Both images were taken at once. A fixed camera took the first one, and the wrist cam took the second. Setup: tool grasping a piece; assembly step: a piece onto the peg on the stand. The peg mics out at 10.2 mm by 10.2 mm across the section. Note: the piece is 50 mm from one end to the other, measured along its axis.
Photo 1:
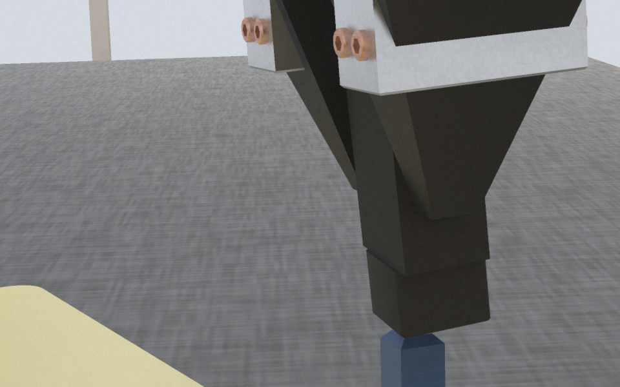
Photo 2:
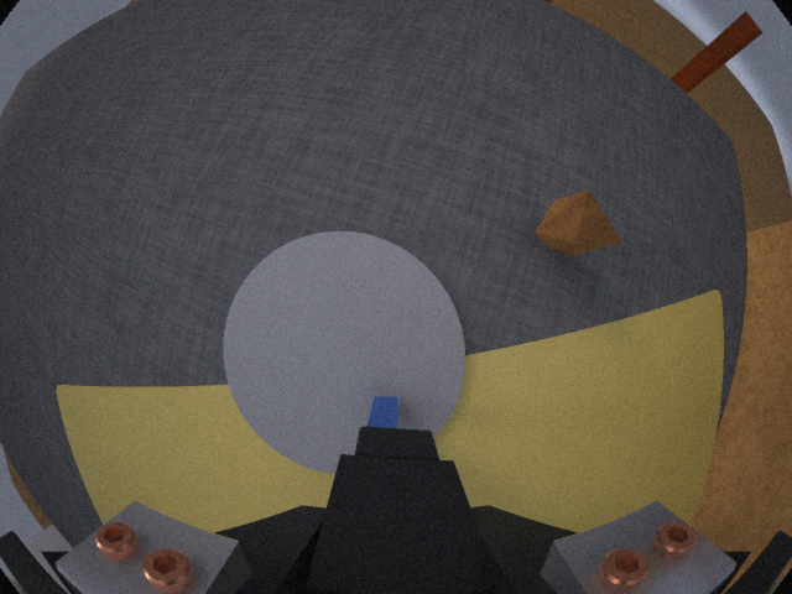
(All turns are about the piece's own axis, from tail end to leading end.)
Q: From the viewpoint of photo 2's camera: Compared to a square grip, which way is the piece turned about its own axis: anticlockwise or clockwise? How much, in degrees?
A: Clockwise, 5°
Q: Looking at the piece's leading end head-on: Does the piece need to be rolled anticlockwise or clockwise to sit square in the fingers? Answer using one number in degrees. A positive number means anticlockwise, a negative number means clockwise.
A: -5
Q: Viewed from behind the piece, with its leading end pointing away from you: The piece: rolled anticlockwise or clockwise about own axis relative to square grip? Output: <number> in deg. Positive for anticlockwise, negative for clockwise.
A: -5
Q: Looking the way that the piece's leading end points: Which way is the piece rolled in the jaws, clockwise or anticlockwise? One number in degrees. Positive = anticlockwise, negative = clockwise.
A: -5
